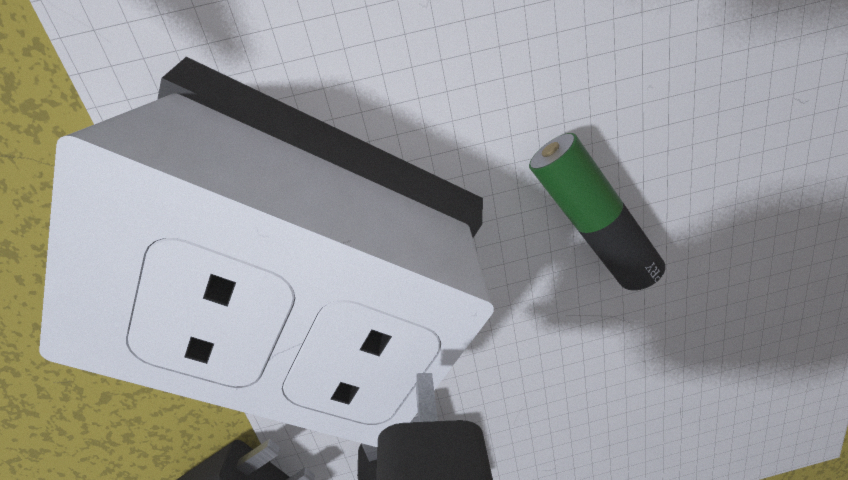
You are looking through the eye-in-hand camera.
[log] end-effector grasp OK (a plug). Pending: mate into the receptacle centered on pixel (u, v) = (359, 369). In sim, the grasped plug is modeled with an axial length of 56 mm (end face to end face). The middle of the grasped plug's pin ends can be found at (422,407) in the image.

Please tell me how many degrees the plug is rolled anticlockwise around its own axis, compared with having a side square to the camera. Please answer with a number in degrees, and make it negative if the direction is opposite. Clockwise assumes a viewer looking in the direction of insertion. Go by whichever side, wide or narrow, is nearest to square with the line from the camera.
-5
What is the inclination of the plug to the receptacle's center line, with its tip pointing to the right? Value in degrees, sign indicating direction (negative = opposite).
-2
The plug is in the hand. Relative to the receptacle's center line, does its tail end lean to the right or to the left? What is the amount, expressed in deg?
Right, 2 degrees
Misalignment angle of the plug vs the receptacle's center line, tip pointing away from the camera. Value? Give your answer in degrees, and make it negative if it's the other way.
-1
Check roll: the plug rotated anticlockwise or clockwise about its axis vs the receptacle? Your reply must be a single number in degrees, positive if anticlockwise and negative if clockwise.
25
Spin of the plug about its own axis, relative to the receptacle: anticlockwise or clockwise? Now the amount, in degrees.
Anticlockwise, 25 degrees
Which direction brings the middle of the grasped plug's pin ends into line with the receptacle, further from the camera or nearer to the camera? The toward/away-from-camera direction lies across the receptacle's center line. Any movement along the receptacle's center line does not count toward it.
Nearer
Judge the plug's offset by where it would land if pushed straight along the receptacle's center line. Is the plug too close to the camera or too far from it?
Too far
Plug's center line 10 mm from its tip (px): (425,441)
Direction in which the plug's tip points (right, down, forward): [-0.08, -0.52, 0.85]
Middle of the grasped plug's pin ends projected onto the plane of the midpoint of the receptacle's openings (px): (421,384)
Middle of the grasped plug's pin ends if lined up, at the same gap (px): (356,392)
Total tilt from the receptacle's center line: 2 degrees
